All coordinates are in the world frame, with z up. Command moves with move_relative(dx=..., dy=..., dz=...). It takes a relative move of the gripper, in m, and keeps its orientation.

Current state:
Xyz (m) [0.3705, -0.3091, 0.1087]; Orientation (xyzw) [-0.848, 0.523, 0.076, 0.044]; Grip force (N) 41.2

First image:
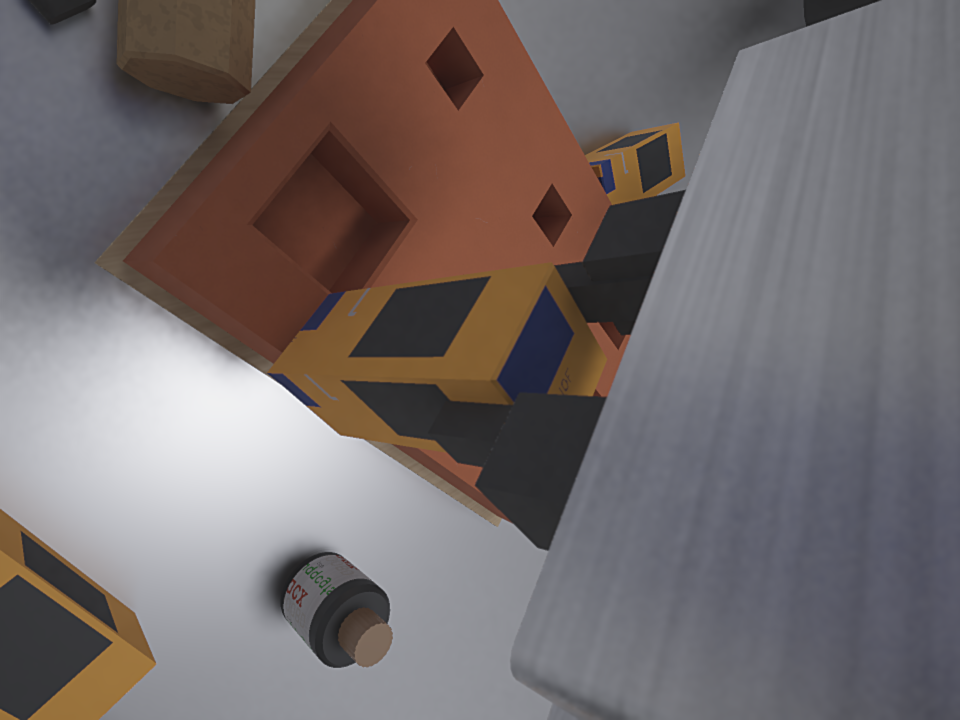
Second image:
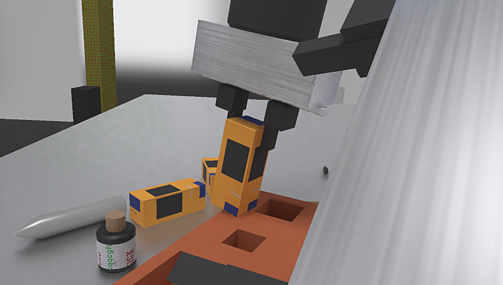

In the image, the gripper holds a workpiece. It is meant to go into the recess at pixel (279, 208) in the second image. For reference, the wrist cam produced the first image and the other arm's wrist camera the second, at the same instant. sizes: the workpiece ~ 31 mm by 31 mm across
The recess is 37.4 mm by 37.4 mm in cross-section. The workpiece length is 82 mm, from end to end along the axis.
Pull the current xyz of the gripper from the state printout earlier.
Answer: [0.3705, -0.3091, 0.1087]

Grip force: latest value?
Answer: 41.2 N

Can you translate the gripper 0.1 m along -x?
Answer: move_relative(dx=-0.1000, dy=0.0000, dz=0.0000)
